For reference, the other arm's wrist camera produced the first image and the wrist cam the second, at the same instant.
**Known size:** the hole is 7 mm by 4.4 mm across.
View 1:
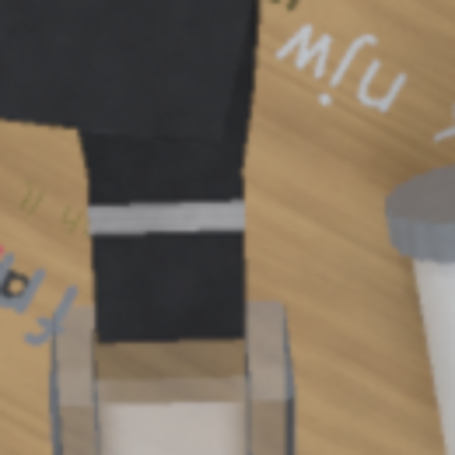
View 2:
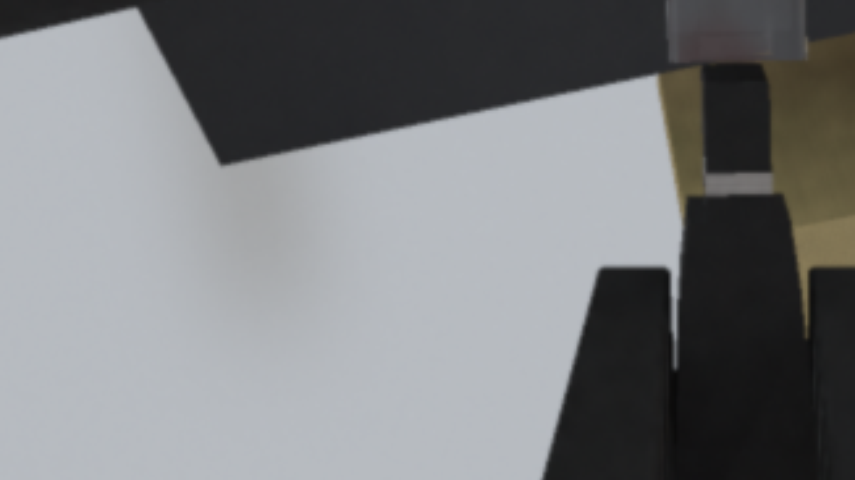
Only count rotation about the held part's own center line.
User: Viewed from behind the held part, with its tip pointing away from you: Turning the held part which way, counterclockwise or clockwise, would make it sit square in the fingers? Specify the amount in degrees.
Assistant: counterclockwise, 2°
